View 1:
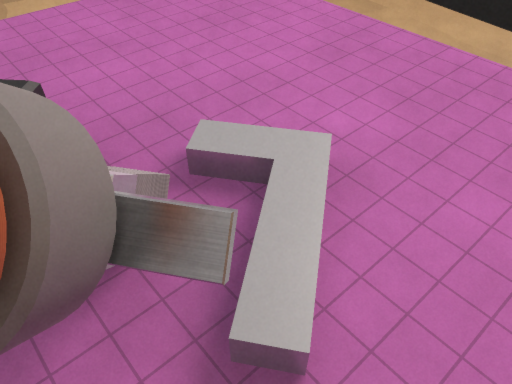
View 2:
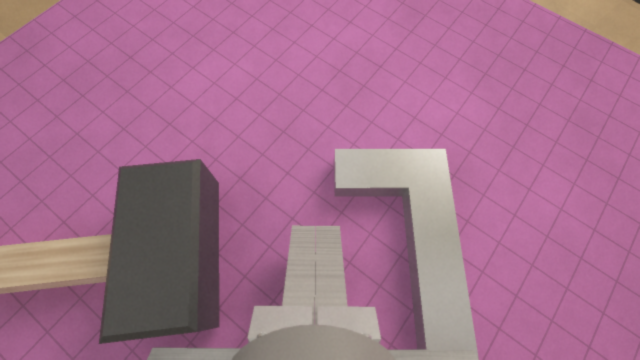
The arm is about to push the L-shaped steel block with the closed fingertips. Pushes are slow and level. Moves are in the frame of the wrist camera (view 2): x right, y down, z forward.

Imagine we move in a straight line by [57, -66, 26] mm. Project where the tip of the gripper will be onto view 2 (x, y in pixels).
[403, 133]

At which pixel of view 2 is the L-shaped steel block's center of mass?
[414, 224]

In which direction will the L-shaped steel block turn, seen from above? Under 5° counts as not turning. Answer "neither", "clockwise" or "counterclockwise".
clockwise
